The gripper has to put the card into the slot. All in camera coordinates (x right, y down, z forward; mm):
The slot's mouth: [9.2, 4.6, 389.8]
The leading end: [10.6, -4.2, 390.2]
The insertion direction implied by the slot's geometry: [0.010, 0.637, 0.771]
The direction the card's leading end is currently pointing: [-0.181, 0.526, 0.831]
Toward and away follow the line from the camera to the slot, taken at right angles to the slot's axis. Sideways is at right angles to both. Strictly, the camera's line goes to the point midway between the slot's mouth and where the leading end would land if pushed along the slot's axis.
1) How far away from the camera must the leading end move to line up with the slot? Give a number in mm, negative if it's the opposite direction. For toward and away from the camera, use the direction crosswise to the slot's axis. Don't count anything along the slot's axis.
-7.1

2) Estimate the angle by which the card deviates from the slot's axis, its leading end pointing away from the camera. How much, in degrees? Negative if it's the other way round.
7

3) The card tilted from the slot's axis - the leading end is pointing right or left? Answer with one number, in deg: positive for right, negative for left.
-11

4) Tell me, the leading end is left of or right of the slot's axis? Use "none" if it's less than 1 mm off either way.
right
